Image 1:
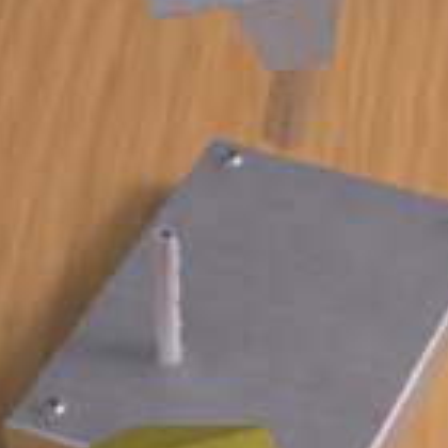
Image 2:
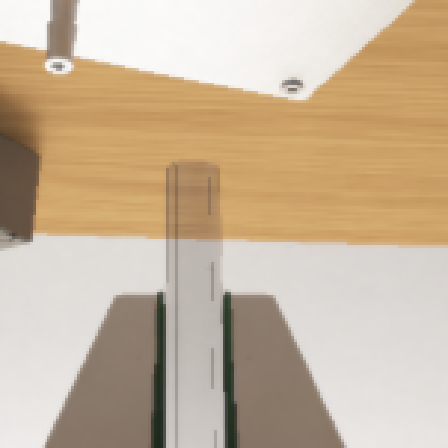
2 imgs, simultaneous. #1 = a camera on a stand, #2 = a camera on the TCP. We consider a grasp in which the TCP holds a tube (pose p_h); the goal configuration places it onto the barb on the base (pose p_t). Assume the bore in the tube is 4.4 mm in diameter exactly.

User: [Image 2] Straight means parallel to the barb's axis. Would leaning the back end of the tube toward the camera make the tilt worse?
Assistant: No
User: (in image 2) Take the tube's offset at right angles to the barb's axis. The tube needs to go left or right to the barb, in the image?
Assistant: Left
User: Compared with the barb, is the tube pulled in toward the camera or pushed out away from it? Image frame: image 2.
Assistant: Pushed out
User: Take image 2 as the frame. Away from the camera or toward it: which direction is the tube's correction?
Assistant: Toward the camera.
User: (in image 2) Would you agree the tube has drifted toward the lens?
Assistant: No
